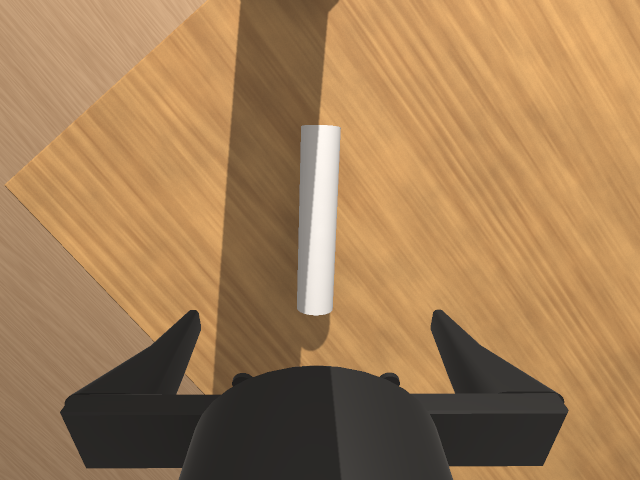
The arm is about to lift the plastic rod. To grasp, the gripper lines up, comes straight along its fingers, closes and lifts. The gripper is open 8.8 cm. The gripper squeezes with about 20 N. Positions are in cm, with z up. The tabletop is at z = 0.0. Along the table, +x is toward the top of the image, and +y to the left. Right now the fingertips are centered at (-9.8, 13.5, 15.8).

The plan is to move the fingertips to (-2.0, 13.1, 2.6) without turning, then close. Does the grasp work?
No
